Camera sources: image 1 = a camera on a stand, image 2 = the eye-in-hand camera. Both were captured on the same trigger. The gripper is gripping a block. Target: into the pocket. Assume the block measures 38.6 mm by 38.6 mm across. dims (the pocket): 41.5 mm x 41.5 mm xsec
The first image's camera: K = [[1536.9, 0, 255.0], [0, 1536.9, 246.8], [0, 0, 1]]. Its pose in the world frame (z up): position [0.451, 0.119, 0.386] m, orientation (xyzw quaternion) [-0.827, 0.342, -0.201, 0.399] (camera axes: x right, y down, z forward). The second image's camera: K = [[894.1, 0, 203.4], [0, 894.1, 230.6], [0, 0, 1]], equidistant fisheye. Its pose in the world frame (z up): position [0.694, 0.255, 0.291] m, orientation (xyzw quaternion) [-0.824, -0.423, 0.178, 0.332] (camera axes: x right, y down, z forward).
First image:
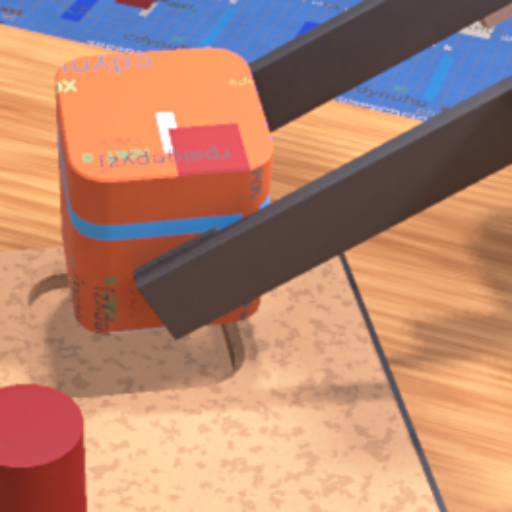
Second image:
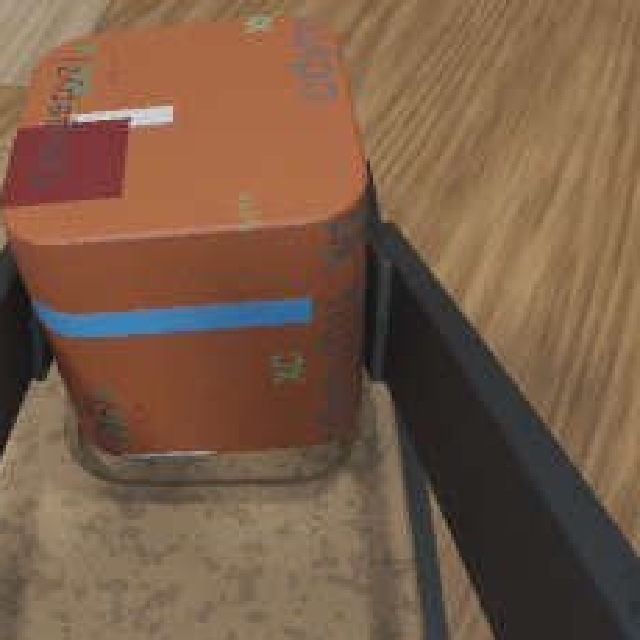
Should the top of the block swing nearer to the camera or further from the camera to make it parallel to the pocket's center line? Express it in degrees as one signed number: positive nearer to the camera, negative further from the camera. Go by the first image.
-6
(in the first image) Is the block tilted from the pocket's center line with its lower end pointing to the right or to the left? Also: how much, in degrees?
0°
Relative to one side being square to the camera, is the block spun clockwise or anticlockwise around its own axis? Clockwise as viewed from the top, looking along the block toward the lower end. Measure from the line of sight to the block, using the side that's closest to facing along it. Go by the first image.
Anticlockwise
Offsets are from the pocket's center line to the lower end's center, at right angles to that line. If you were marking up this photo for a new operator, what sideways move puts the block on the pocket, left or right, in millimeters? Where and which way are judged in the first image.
Left, 6 mm
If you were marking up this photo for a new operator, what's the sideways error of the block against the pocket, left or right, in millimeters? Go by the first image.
Right, 6 mm
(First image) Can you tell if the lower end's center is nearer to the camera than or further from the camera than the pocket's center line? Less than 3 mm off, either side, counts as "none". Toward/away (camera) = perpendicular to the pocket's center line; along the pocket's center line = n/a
none
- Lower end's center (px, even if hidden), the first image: (159, 264)
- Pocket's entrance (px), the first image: (129, 320)
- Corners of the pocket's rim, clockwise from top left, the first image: (24, 269), (208, 255), (243, 376), (40, 394)
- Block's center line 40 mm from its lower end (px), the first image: (161, 114)
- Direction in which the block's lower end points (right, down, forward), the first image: [-0.05, 0.73, 0.68]
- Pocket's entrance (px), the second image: (210, 361)
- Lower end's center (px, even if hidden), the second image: (219, 340)
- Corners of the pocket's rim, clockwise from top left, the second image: (92, 266), (327, 264), (351, 471), (71, 473)
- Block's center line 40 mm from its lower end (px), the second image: (182, 119)
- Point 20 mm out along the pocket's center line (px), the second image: (210, 279)
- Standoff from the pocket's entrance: 14 mm
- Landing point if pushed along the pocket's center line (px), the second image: (218, 393)
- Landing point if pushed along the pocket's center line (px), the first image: (158, 314)
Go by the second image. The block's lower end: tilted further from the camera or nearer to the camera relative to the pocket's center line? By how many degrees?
Nearer, 1°
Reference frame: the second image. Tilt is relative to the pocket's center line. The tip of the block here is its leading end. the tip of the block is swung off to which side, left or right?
right
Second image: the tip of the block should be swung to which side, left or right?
left
